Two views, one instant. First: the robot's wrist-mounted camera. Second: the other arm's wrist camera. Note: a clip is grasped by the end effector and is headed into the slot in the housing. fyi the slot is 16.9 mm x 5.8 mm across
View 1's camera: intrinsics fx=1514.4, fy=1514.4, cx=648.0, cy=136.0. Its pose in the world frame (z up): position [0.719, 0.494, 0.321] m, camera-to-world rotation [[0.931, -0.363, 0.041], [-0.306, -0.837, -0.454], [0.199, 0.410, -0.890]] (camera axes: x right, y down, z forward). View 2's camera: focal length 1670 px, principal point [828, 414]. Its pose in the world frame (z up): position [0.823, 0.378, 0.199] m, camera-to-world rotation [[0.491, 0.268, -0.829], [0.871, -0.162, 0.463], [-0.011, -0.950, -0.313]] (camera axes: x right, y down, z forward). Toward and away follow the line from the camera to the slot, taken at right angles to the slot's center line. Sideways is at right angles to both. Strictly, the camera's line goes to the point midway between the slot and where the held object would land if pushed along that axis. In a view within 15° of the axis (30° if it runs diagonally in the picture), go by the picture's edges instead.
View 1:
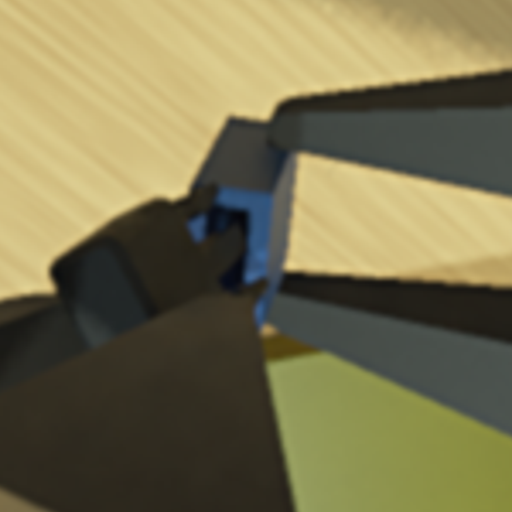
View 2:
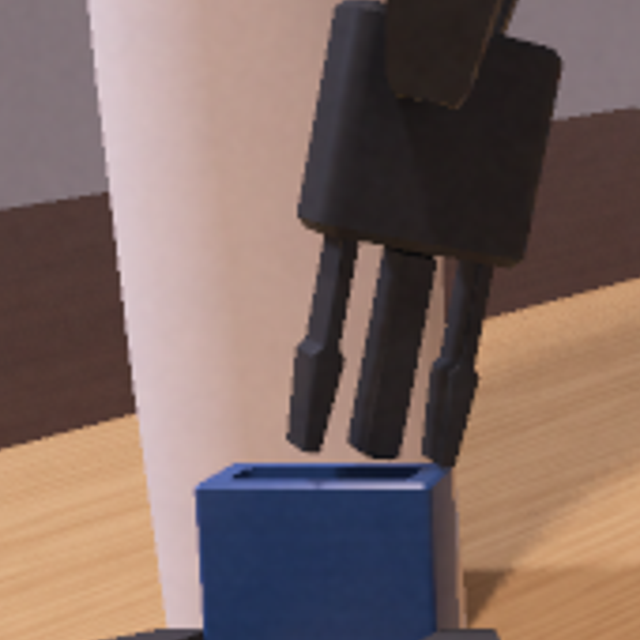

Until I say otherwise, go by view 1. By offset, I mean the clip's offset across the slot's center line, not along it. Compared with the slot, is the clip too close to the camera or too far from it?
Too close
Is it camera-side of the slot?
Yes.
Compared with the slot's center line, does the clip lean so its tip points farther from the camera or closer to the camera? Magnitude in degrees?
Farther, 11 degrees
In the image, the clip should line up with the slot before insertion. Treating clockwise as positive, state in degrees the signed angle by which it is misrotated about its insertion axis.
-35°
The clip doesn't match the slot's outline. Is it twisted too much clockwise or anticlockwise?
anticlockwise
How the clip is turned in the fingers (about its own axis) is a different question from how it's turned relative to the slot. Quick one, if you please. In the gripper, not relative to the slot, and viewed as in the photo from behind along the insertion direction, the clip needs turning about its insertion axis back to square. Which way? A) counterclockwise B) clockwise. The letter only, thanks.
B
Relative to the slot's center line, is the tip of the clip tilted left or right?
Right
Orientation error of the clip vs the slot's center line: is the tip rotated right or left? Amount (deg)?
Right, 7 degrees
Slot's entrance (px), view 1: [223, 265]
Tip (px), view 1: [224, 242]
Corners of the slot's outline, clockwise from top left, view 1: [205, 202], [252, 209], [241, 326], [195, 320]
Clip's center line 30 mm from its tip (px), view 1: [154, 309]
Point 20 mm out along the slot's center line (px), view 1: [188, 345]
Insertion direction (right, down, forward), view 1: [-0.05, -0.38, 0.92]
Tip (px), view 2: [372, 454]
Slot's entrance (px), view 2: [327, 473]
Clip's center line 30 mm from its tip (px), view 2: [432, 137]
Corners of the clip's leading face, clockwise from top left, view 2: [285, 439], [435, 455], [456, 467], [303, 452]
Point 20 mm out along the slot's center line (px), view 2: [316, 260]
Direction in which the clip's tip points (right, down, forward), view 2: [-0.21, 0.97, 0.10]
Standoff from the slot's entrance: 1.9 mm
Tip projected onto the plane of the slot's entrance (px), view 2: [373, 473]
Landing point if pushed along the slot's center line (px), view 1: [227, 235]
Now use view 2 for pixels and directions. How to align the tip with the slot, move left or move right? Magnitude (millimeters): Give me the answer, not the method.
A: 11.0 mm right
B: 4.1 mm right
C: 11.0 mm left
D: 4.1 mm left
D
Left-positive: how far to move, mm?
4.1 mm
